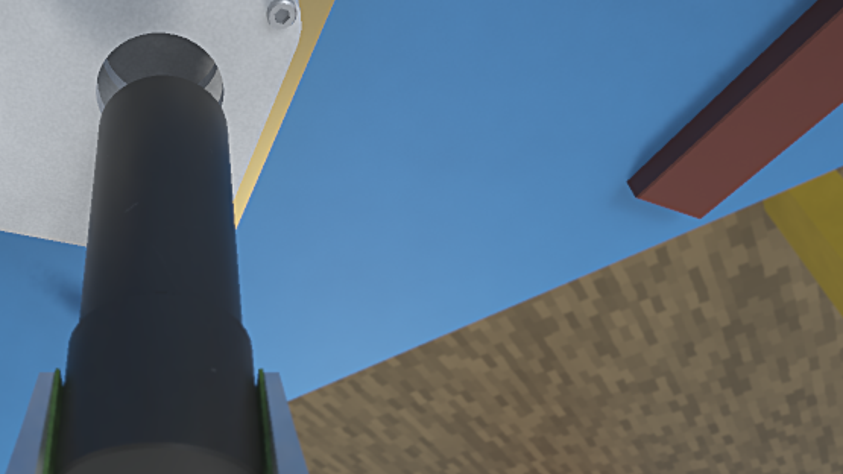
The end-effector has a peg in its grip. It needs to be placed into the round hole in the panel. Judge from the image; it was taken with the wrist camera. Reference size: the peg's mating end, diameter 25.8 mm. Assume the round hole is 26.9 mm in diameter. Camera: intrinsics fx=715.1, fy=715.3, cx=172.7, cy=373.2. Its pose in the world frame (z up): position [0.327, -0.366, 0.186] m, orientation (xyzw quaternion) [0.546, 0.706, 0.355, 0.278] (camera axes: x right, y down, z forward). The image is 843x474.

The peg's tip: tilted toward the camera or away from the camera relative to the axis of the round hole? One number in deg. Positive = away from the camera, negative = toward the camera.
0

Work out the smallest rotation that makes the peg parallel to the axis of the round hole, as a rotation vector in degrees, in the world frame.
[0, 0, 0]

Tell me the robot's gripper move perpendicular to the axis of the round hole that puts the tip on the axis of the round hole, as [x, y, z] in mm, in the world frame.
[0.0, -0.9, 0.0]

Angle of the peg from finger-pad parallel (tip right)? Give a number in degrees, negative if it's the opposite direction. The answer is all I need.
0

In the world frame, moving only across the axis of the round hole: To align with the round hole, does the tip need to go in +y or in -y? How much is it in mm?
0.9 mm -y

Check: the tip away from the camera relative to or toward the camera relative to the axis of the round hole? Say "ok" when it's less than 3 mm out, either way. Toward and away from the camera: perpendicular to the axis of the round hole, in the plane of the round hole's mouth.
ok

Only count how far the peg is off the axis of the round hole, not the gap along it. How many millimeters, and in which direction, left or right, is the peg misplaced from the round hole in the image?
0.9 mm, right

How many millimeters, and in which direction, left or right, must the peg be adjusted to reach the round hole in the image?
0.9 mm, left

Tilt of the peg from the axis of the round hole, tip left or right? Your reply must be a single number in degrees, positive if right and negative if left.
0
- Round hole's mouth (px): (159, 95)
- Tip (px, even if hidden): (163, 129)
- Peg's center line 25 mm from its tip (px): (162, 212)
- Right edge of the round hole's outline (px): (223, 97)
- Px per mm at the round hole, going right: 4.8
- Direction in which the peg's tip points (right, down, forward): [0.00, -0.80, 0.59]

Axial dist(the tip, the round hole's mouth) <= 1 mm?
No
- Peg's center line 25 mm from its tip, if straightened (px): (161, 212)
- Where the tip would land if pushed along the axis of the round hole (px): (164, 96)
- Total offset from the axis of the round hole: 0.9 mm
